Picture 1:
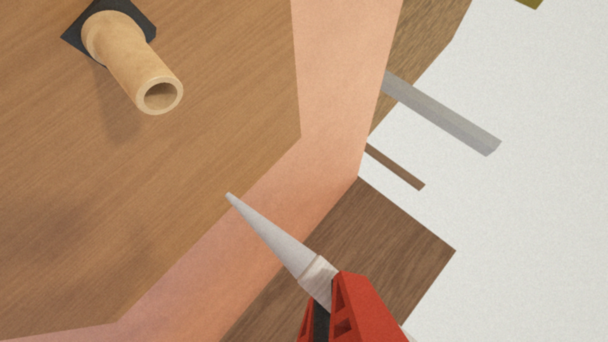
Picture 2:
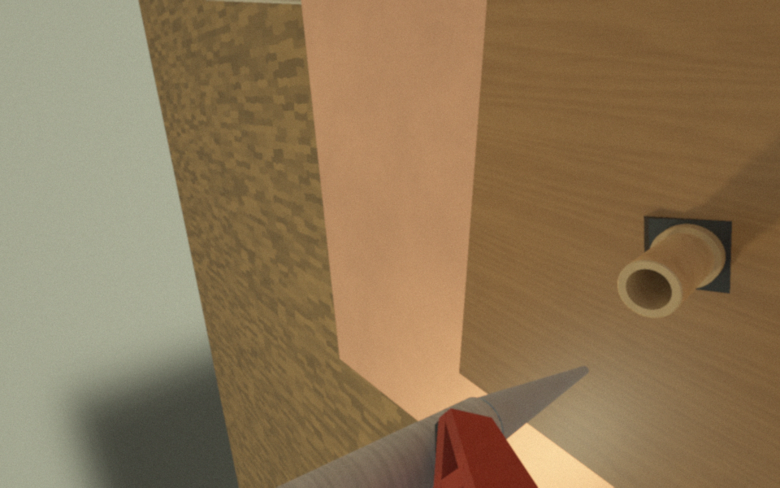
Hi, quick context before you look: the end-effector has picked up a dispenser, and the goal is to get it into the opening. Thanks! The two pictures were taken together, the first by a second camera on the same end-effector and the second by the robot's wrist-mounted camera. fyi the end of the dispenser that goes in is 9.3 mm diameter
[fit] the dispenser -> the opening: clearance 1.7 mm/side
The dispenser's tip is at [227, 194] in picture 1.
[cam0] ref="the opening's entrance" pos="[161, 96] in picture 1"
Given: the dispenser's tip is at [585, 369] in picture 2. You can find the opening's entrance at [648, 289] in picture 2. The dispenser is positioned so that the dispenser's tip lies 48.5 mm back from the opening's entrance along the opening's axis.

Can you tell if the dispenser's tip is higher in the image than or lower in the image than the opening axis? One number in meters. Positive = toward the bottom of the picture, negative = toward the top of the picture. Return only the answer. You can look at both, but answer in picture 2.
0.0024
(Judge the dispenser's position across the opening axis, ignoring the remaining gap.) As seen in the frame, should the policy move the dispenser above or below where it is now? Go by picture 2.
Above
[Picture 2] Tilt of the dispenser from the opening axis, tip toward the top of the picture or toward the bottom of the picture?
down
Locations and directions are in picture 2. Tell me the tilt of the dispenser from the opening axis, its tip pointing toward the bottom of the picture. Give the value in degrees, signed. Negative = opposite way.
4
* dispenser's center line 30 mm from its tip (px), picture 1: [298, 258]
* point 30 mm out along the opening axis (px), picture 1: [205, 151]
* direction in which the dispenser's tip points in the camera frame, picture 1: [-0.76, -0.63, 0.18]
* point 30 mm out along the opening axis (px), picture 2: [606, 326]
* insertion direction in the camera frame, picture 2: [0.71, -0.25, 0.66]
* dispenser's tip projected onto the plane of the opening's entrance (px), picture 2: [658, 300]
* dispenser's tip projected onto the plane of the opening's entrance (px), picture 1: [150, 98]
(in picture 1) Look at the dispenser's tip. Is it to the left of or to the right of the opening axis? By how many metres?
left, 0.0033 m
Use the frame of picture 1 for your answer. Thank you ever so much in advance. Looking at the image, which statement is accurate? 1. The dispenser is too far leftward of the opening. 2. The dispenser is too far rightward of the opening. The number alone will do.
1
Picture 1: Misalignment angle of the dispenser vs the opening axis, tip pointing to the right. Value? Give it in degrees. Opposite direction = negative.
-8
